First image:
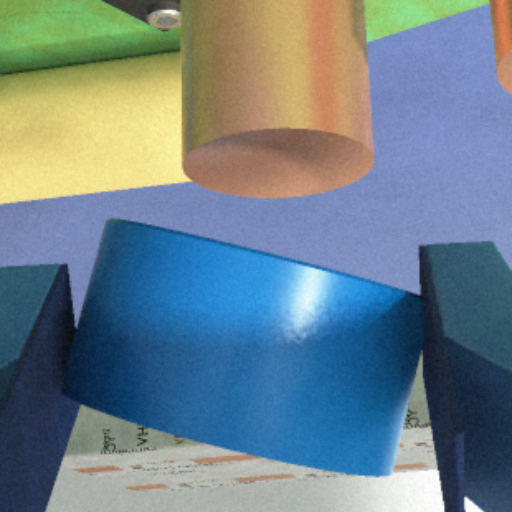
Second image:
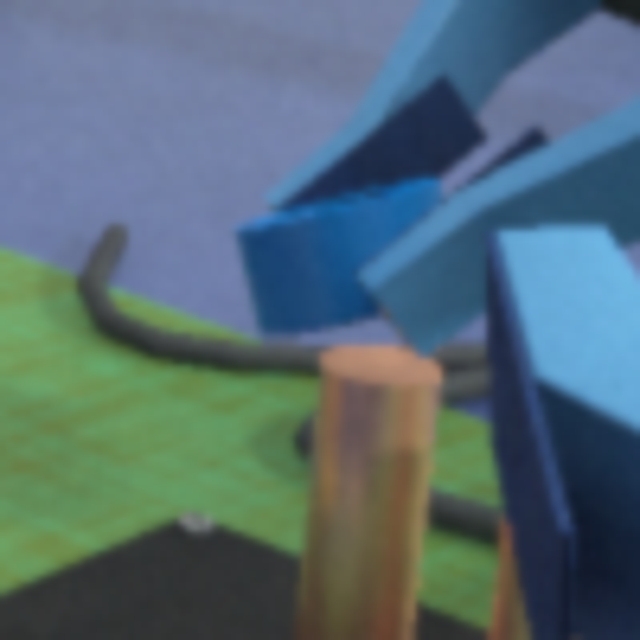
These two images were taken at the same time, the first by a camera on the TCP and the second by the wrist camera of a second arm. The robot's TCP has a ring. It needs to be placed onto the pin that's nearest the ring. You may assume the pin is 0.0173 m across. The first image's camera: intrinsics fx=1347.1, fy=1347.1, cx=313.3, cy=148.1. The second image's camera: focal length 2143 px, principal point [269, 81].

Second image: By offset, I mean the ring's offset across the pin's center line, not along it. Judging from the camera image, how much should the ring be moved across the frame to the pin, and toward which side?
3.4 mm toward the right
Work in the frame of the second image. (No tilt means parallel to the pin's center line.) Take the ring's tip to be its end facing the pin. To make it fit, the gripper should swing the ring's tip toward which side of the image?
Left
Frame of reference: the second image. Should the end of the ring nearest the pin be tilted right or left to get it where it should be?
left
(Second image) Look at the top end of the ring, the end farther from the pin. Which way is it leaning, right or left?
Left
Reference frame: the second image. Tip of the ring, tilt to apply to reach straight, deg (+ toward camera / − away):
-11°
